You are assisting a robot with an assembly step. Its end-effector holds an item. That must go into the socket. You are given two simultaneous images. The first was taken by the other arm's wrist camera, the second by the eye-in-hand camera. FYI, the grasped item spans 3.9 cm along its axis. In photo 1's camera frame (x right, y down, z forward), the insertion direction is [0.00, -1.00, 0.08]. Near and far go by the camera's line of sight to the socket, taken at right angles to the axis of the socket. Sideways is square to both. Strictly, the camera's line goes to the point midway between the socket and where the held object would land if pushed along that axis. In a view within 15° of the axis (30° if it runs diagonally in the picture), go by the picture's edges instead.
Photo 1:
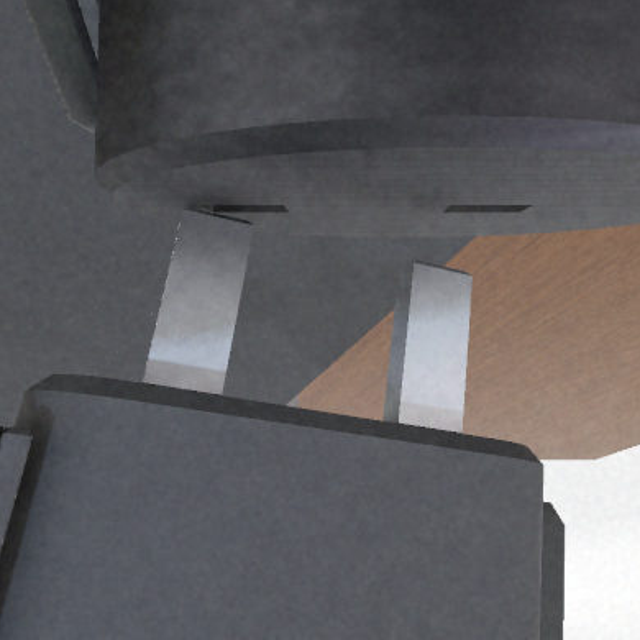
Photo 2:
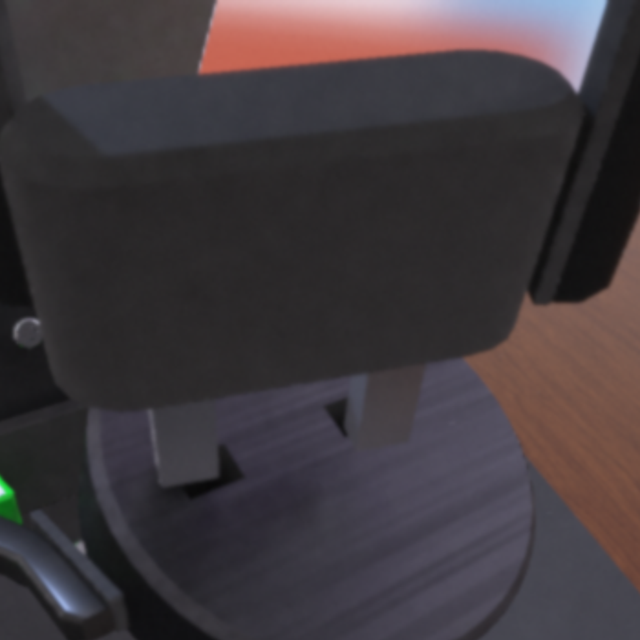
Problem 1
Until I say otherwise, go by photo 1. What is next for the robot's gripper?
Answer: Swing the item's tail end 7.1° right and 15.6° farther from the camera, pivoting on its leading end. Roll it 18.7° counterclockwise, as seen from its tail end. Shift the item 3.3 mm right and 3.0 mm closer to the camera. Then guide it straight in.
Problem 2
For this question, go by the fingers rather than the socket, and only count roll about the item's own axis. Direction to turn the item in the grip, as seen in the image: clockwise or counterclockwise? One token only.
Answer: clockwise
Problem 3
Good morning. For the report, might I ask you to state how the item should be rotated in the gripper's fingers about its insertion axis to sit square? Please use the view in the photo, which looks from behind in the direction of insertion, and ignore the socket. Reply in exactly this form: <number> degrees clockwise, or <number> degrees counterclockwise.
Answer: 13.2 degrees clockwise
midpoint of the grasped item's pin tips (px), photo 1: [331, 245]
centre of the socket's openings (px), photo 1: [366, 209]
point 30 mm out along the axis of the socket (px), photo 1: [366, 545]
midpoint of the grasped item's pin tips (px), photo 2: [283, 454]
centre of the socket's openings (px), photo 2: [286, 440]
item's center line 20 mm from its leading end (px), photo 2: [290, 309]
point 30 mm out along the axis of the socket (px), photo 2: [384, 254]
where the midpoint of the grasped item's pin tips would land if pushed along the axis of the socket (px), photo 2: [275, 468]
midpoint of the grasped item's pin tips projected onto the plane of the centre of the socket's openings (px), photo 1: [331, 213]
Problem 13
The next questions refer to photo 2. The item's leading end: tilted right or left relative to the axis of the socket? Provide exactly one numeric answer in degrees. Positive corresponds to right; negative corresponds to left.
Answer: 16.8
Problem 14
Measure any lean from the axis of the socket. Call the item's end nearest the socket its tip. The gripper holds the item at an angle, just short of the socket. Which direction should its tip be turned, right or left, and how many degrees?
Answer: Left, 16.8 degrees
